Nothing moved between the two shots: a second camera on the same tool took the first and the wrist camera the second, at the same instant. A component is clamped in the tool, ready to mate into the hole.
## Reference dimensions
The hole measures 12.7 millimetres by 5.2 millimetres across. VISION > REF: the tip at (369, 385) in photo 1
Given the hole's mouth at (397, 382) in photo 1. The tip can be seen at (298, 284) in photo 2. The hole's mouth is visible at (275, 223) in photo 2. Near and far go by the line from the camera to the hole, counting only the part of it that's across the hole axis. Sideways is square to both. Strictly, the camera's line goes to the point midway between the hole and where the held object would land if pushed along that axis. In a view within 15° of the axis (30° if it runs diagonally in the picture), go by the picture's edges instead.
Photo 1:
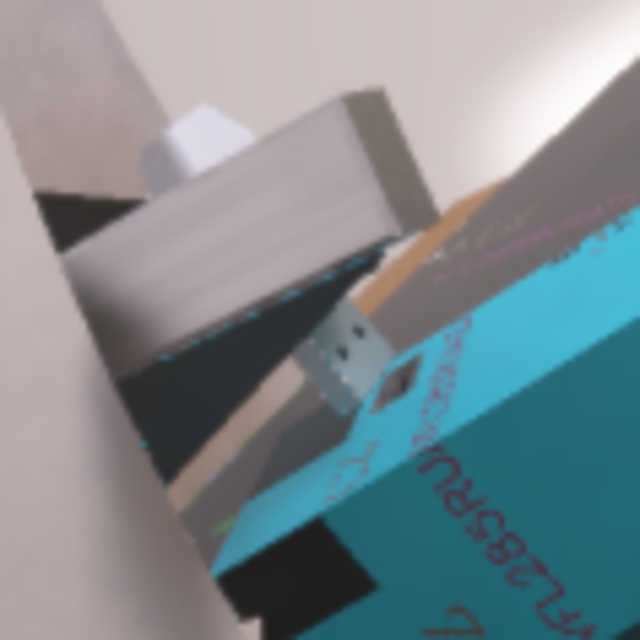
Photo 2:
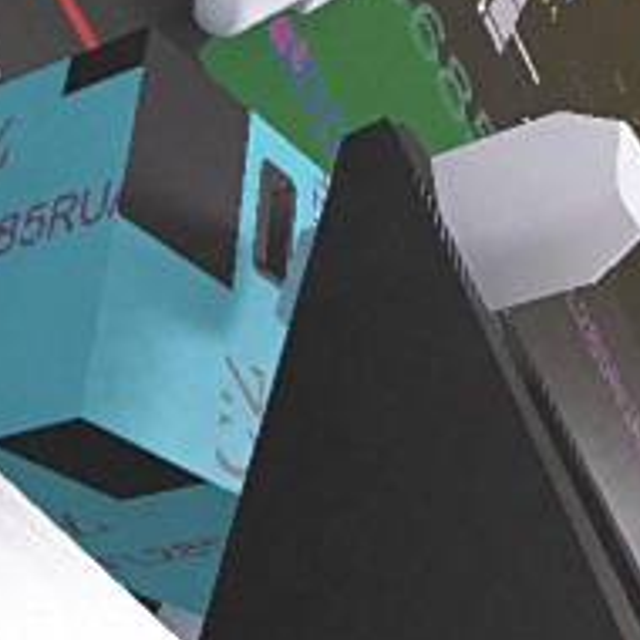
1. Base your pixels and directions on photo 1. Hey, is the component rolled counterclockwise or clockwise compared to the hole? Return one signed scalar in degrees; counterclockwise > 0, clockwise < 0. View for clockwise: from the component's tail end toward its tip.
-16

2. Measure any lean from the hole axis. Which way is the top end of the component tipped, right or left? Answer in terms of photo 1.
It's tipped left.

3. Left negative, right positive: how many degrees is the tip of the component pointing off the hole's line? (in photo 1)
3°

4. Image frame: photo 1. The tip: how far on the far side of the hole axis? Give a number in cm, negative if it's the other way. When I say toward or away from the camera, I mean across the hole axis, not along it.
-0.8

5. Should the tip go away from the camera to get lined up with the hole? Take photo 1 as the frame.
Yes

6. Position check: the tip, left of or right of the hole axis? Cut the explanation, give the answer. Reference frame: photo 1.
Left

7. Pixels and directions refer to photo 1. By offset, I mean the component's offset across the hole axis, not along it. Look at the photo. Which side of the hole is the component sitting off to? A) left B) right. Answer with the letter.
A
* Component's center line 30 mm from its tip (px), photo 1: (216, 191)
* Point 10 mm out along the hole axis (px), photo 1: (352, 320)
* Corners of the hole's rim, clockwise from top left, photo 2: (266, 165), (292, 186), (284, 284), (257, 264)
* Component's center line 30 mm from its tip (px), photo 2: (546, 203)
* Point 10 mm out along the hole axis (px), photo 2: (350, 200)
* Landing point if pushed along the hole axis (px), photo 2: (269, 292)
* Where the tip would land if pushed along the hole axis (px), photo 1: (387, 409)
